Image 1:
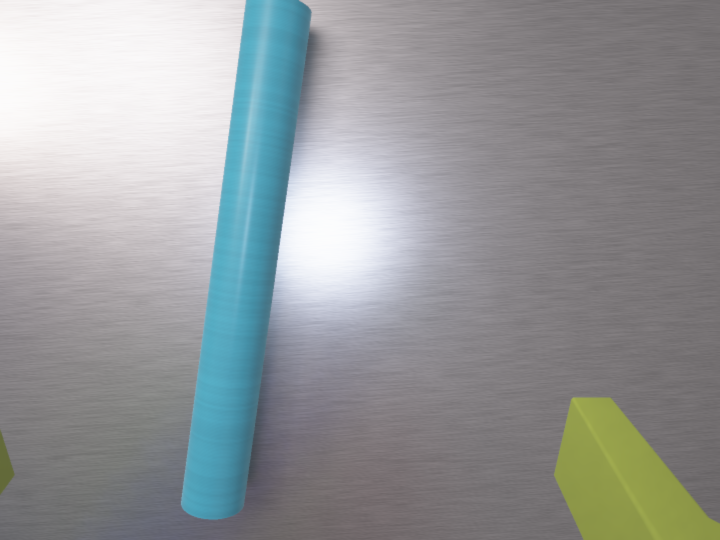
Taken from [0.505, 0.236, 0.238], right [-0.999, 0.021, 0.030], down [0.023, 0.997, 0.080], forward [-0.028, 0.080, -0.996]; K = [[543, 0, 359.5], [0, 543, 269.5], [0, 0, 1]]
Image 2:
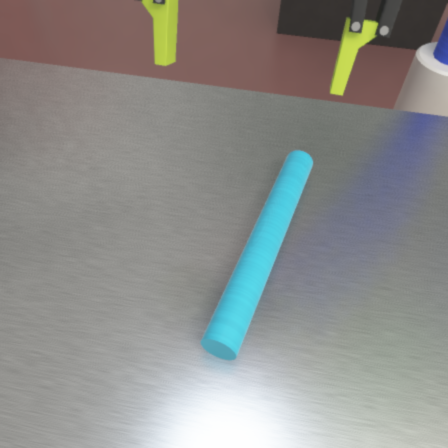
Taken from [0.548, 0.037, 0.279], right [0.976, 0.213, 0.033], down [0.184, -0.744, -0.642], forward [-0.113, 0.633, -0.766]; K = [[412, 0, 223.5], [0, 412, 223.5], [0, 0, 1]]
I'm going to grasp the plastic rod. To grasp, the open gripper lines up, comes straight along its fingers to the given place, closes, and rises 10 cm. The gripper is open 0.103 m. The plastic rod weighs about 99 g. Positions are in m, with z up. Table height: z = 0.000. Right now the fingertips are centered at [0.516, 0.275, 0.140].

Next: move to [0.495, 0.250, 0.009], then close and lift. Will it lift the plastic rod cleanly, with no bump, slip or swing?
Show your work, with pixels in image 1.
Open fingertips: [244, 256] and [488, 259]
Their height above the table: 0.009 m
Way in: a finger hits the plastic rod at [234, 299].
Answer: No
